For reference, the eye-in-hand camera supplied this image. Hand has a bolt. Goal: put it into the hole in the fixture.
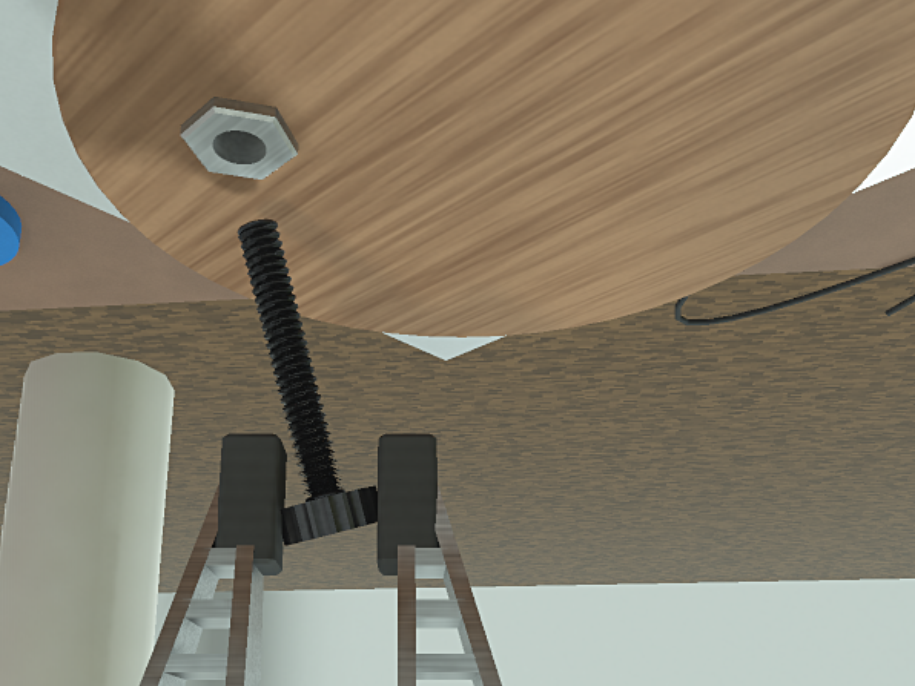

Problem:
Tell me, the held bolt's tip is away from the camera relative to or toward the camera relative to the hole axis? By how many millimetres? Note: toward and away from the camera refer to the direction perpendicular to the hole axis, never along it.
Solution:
11 mm away
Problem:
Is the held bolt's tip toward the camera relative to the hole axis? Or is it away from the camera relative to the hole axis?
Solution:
away
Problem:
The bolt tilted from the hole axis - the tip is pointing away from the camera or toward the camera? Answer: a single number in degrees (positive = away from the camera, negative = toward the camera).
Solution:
-12.7
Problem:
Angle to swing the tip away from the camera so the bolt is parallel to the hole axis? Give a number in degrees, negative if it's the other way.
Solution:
+12.7
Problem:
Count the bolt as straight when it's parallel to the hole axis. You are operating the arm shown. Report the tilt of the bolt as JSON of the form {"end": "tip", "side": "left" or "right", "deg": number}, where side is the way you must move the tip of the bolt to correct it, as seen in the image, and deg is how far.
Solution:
{"end": "tip", "side": "right", "deg": 17.3}
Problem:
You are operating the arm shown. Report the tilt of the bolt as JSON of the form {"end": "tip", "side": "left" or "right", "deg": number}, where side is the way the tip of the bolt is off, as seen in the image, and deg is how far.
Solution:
{"end": "tip", "side": "left", "deg": 17.3}
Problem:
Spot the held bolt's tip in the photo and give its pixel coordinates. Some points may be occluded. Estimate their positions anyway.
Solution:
[256, 226]
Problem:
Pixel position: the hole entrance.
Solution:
[239, 147]
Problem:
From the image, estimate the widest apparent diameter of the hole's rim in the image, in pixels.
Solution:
54
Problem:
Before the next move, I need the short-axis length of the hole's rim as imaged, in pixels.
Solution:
33
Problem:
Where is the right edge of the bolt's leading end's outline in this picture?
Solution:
[276, 222]
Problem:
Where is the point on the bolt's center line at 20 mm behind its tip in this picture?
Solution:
[298, 388]
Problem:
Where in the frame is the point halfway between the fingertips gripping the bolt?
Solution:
[331, 443]
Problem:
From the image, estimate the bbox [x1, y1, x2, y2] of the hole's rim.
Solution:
[212, 130, 266, 164]
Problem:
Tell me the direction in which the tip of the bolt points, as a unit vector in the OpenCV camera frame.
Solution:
[-0.25, -0.97, 0.06]
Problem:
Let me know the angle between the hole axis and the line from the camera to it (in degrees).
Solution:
53.3
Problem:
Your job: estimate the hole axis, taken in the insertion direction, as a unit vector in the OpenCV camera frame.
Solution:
[0.00, -0.95, 0.33]
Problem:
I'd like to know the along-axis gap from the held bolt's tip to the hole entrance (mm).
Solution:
3
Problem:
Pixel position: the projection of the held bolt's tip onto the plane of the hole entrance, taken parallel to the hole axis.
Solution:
[258, 206]
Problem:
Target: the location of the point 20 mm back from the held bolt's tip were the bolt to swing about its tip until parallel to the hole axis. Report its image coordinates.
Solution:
[247, 381]
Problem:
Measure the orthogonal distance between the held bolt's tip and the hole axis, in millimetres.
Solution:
11
